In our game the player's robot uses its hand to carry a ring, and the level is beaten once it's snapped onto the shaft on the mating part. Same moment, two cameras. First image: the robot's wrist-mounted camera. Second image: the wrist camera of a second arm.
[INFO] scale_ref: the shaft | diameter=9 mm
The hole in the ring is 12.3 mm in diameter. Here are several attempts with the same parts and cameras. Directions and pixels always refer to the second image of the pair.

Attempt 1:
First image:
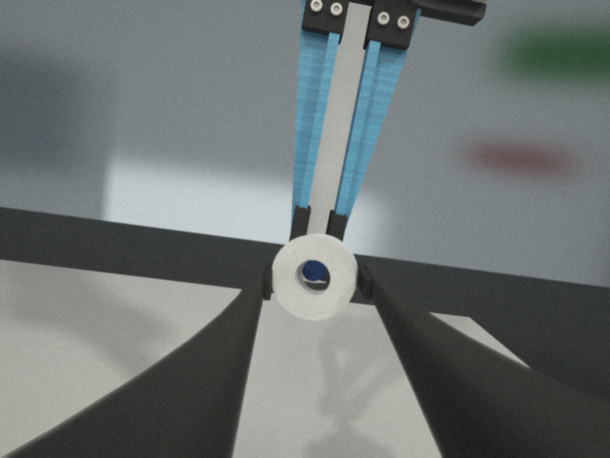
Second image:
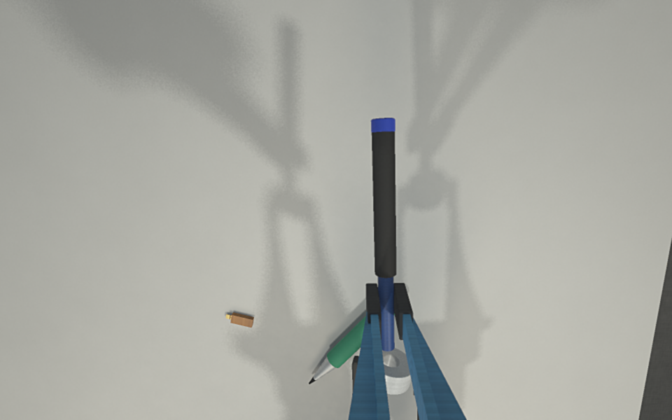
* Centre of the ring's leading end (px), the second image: [389, 360]
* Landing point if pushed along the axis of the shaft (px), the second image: [389, 346]
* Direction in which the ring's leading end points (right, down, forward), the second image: [0.19, -0.96, -0.23]
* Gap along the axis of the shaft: 9 mm

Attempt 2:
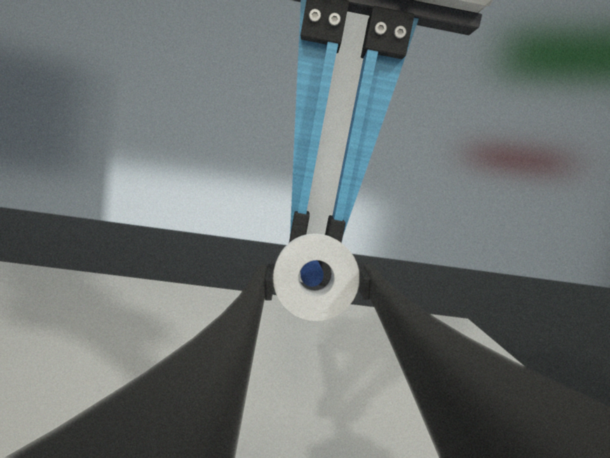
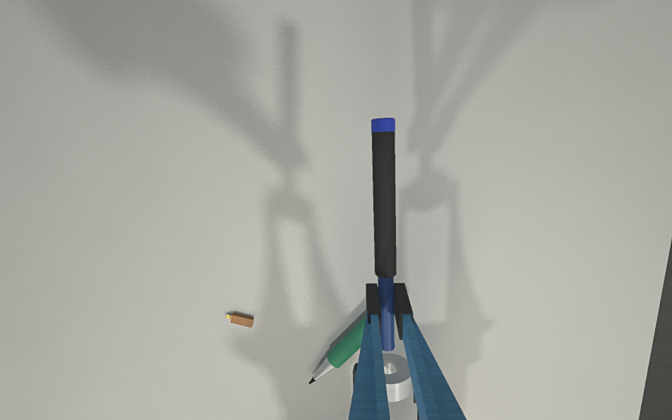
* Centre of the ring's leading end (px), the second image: [387, 367]
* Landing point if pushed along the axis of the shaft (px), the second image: [387, 348]
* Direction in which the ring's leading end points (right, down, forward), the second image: [-0.05, -0.98, -0.18]
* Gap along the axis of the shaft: 12 mm

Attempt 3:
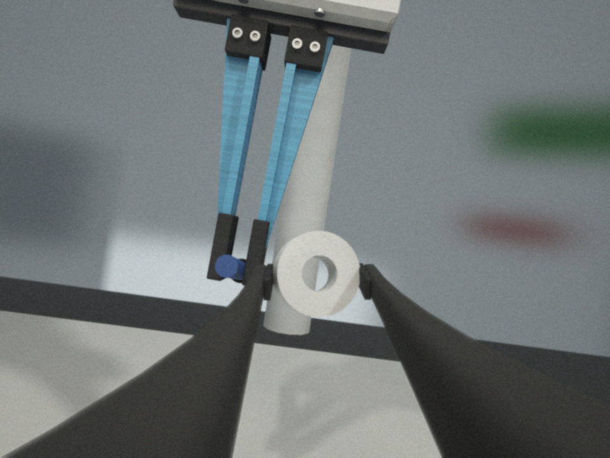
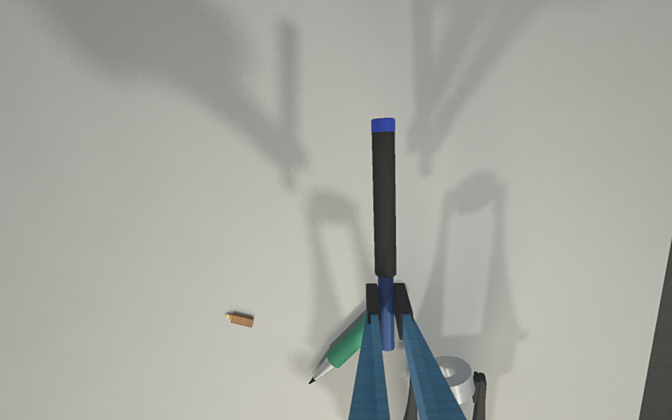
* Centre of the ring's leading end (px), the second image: [445, 370]
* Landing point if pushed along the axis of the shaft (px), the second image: [445, 348]
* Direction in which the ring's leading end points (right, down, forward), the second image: [-0.24, -0.96, -0.13]
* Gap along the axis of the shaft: 14 mm
